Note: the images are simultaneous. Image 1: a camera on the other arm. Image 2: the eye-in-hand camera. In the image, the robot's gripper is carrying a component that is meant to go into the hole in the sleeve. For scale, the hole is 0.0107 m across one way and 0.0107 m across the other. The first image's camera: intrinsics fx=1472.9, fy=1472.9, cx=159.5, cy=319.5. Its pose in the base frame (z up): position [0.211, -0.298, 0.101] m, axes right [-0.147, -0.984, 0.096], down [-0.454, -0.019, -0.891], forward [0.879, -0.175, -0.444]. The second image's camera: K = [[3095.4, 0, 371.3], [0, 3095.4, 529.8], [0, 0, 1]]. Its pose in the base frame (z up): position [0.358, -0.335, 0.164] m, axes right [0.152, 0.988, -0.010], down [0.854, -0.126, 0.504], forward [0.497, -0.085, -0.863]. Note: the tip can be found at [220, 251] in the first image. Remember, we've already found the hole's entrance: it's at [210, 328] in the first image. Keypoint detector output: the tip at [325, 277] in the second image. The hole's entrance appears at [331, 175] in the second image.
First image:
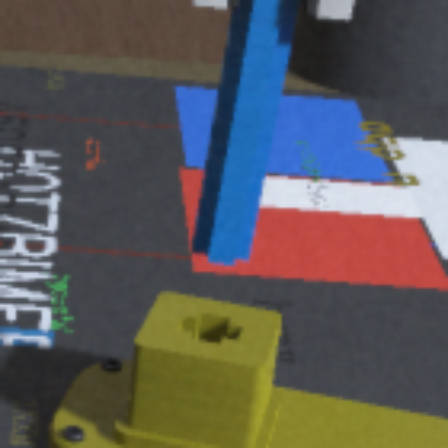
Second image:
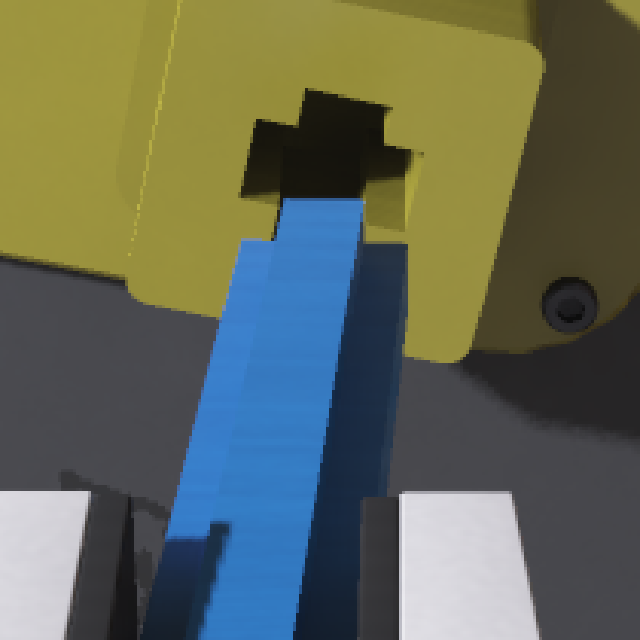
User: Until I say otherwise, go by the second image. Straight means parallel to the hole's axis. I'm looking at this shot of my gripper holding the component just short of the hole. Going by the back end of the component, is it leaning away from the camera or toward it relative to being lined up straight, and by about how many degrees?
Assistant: Toward the camera, 3°

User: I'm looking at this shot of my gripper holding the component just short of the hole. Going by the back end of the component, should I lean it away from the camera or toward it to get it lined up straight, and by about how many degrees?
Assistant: Away from the camera, 3°

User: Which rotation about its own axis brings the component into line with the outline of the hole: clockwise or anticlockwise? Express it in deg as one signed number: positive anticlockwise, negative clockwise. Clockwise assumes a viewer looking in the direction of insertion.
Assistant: -12

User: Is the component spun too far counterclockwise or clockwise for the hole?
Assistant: Counterclockwise

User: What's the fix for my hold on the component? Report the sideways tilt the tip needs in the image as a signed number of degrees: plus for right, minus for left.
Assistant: -3°

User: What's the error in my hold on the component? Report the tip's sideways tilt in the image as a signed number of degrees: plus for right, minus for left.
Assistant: 3°

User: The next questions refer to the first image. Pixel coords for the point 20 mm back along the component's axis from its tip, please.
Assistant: [240, 142]

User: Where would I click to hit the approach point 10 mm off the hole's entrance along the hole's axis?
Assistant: [216, 276]

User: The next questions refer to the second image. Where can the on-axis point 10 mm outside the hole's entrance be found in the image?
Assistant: [327, 243]

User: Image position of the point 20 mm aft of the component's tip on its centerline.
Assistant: [298, 422]

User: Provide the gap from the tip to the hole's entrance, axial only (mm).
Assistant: 14.7 mm

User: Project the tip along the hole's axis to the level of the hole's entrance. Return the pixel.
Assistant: [330, 175]

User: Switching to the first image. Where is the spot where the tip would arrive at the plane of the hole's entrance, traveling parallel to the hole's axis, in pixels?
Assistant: [210, 328]

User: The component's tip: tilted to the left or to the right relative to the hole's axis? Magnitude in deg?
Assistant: left, 3°

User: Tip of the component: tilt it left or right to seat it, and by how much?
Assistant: Right by 3°
